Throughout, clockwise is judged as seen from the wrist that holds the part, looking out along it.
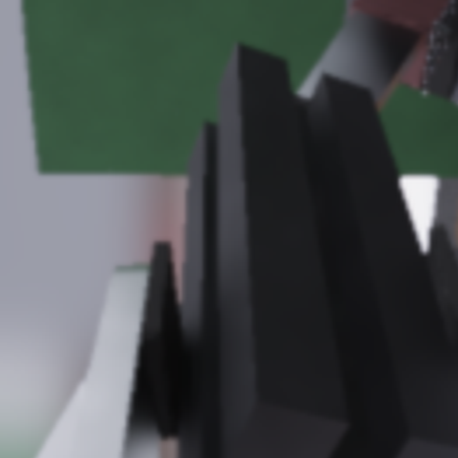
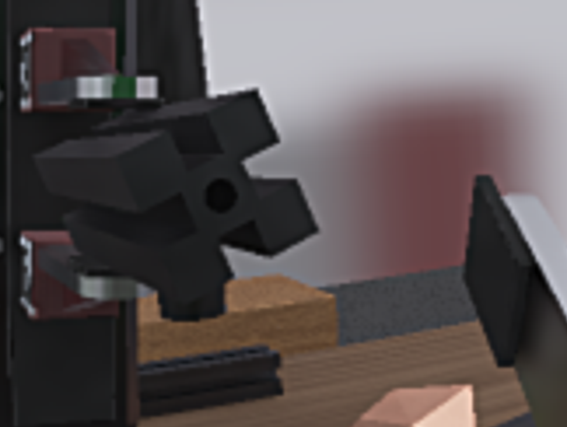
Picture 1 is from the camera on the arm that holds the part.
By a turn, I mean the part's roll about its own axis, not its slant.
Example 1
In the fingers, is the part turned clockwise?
yes
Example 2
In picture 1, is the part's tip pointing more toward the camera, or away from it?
away
